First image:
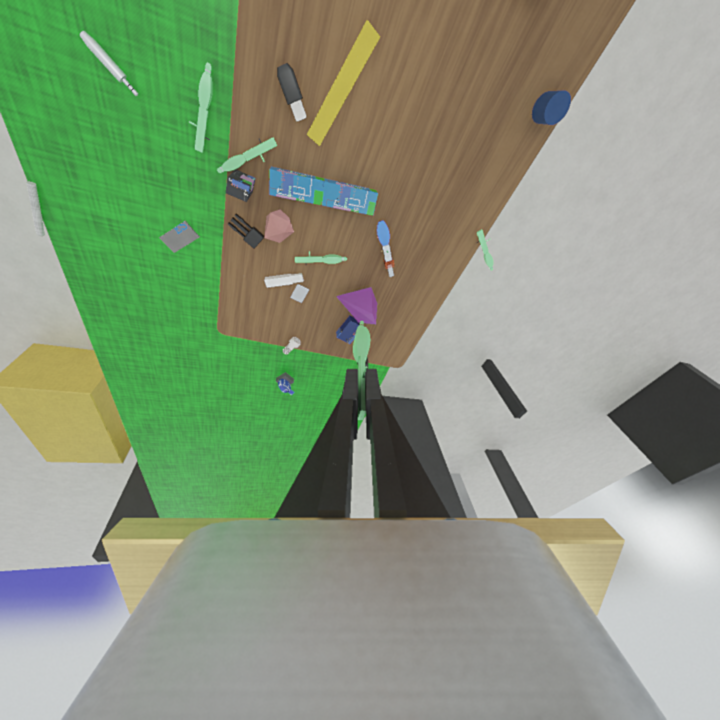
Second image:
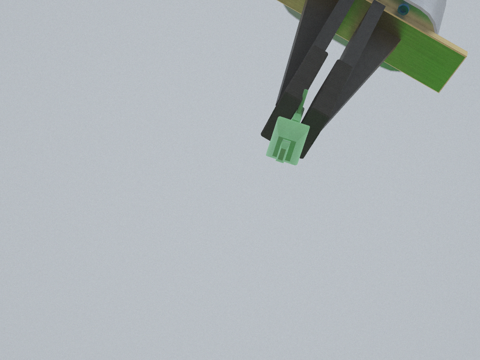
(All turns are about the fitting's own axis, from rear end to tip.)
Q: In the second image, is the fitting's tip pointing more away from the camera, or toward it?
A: Toward
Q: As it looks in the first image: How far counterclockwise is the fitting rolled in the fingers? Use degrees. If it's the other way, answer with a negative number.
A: -12
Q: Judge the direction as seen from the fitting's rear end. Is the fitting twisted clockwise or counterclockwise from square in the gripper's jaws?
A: Clockwise
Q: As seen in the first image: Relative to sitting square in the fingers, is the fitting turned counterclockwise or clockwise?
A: Clockwise
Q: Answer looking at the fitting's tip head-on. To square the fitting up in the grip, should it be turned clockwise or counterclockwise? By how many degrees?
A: Clockwise, 12 degrees
